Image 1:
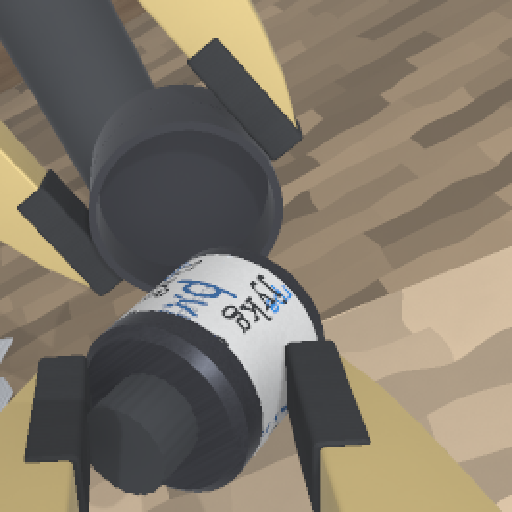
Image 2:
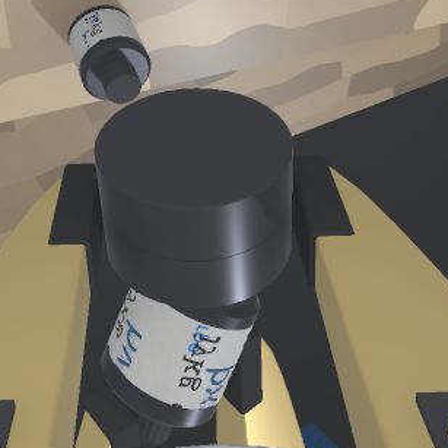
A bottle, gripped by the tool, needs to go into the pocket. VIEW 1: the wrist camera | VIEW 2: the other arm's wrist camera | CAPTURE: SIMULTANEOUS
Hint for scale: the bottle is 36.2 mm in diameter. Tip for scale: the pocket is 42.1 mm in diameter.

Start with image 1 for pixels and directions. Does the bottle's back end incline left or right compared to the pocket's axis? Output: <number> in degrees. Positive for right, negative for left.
-32
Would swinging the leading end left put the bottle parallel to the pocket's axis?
Yes
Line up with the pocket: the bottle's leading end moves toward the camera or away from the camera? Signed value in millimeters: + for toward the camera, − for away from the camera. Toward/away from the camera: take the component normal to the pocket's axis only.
13.4
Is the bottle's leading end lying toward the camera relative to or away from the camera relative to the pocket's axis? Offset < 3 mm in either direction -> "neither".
Away
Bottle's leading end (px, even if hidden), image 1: (248, 320)
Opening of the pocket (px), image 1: (185, 213)
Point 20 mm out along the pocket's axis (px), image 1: (190, 251)
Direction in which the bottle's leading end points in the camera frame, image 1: [0.58, -0.38, 0.72]
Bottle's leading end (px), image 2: (204, 273)
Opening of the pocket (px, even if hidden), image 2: (197, 235)
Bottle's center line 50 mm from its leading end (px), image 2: (141, 421)
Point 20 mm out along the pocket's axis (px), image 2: (200, 292)
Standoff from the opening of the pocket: 30.2 mm
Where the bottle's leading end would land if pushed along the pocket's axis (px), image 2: (200, 191)
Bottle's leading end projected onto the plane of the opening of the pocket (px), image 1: (234, 256)
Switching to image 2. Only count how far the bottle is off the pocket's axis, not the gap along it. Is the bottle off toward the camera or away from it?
away
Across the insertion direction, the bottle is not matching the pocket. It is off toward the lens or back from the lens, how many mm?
Back from the lens, 16.6 mm.
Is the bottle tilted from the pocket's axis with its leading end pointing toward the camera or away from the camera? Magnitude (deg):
Away, 22°
